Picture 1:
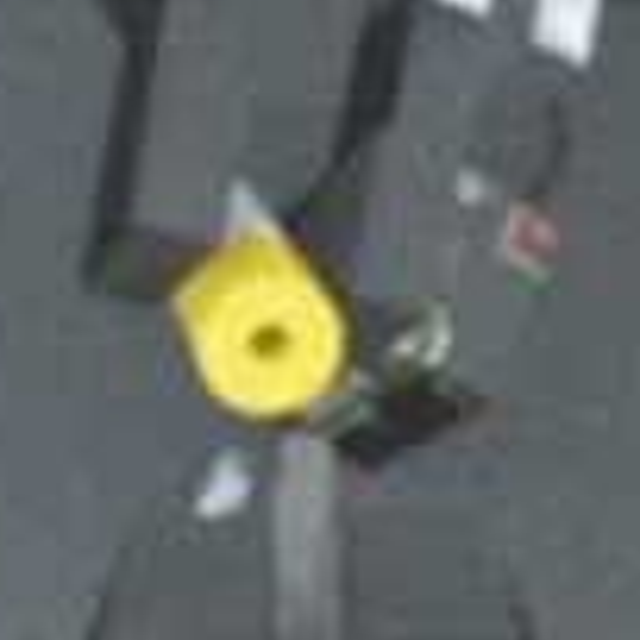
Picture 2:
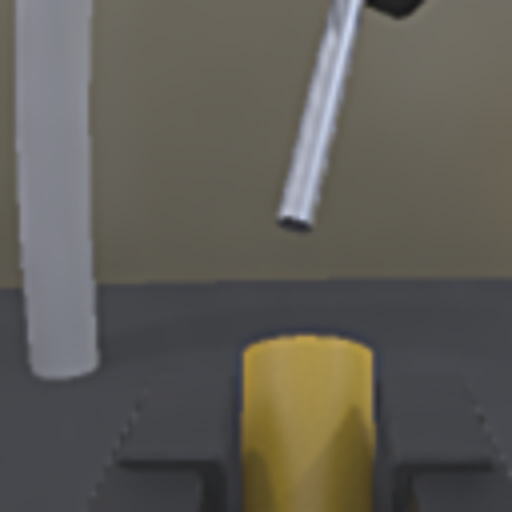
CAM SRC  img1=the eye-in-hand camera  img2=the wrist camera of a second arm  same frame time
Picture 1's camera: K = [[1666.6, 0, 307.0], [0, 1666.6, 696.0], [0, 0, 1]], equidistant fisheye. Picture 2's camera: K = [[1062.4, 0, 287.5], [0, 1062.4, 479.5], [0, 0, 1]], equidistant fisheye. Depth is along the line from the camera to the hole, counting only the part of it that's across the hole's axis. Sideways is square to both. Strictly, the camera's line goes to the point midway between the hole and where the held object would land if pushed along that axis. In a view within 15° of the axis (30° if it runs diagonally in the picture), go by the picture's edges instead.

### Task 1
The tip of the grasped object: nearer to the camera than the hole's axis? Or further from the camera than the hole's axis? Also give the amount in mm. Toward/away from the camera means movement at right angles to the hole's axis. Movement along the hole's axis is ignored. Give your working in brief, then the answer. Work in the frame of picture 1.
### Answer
Picture 1: tip at (305, 453), hole at (270, 345)
Picture 2: tip at (294, 225), hole at (308, 356)
Let g be the gap along the axis, d the offset away from picture 1's camera, and s the offset to the right in picture 1
s ≈ -2.1 mm
In picture 1 it looks 11.5 mm out along the axis: 0.37 g + 0.93 d + 0.01 s = 11.5
In picture 2 it looks 17.5 mm out along the axis: 0.96 g - 0.2 d + 0.21 s = 17.5
Solving: g = 19.6 mm, d = 4.6 mm
=> 4.6 mm further

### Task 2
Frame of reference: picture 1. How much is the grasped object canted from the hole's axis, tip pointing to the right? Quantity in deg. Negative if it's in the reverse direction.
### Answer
+8

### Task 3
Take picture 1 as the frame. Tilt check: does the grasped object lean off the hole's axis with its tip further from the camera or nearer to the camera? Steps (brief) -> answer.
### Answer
Tip at (305, 453)
30 mm back along its center line: (307, 569)
If it were straight, that would be at (373, 588)
The difference has a component of 43.8 px nearer to the camera
At about 10.03 px/mm, that's 43.8 / 10.03 = 4.4 mm
Its tail end leans asin(4.4 / 30) = 8° that way, so its tip points further from the camera
=> further
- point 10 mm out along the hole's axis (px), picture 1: (287, 376)
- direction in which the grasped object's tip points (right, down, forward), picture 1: [-0.01, -0.46, 0.89]
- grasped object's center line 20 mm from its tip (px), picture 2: (324, 99)
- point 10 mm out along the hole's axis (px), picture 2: (308, 280)
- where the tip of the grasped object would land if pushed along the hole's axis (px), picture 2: (293, 366)
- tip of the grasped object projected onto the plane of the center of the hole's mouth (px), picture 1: (270, 386)
